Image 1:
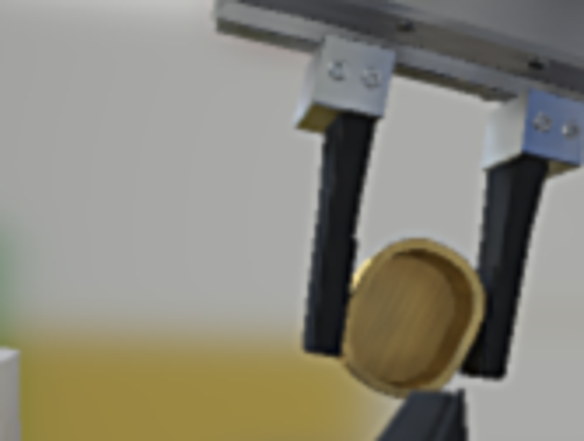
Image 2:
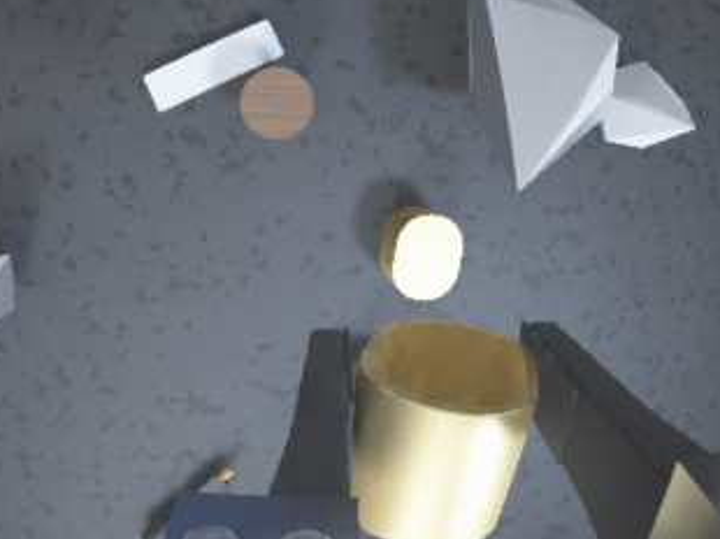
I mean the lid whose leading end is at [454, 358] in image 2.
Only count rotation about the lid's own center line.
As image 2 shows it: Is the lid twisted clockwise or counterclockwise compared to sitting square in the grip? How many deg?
clockwise, 19 degrees

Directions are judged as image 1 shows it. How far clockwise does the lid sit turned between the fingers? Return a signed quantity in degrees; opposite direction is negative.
+19

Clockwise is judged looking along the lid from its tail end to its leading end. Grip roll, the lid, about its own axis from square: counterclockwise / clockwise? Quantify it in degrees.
counterclockwise, 19 degrees

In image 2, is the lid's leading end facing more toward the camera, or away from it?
toward
